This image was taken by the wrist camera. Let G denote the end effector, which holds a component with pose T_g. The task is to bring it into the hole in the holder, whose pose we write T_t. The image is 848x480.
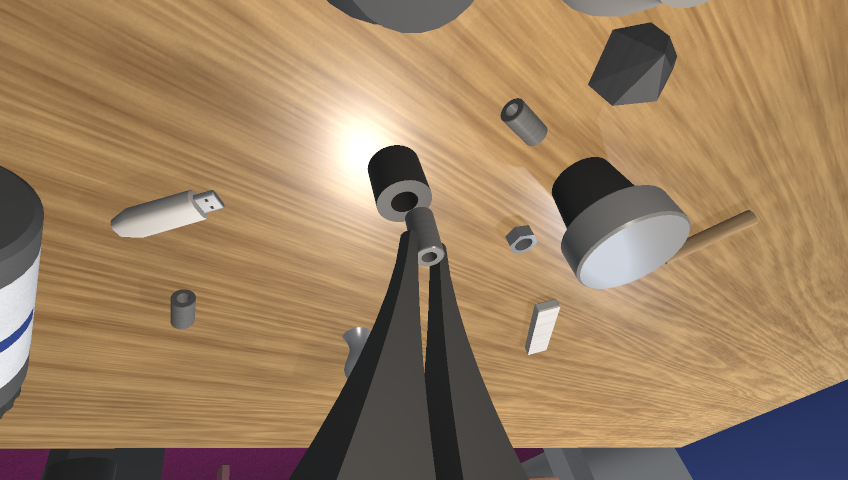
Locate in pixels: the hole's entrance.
(404, 202)
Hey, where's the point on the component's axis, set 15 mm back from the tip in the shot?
(428, 252)
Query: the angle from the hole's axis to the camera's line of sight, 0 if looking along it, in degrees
45 deg
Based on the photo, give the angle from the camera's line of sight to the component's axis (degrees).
48 deg
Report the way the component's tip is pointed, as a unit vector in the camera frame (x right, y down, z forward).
[-0.19, -0.75, 0.63]
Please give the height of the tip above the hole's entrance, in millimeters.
11 mm
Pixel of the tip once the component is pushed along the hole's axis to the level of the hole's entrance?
(411, 195)
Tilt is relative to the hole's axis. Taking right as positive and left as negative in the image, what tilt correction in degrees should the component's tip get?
-3°
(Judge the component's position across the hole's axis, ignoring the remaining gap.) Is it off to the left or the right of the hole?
right
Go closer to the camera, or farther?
Farther.
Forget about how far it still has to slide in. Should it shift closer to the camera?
No
